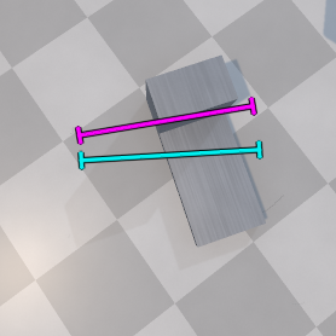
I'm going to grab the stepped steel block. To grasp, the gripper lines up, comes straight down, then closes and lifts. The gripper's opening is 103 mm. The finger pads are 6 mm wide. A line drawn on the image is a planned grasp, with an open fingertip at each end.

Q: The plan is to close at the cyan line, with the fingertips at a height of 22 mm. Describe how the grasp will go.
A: The fingers miss it, and close on air.
